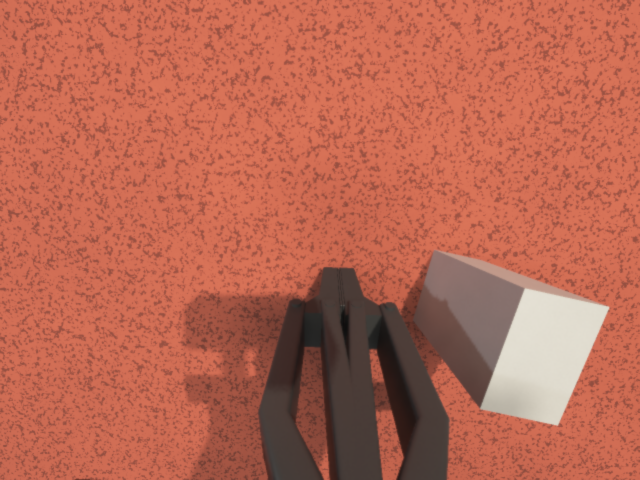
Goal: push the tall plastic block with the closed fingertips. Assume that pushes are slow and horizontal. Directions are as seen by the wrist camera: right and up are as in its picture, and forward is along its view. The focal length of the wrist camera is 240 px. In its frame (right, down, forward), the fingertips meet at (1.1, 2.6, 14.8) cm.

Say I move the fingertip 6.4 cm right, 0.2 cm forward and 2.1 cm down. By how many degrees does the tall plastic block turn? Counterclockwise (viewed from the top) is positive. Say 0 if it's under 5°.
62
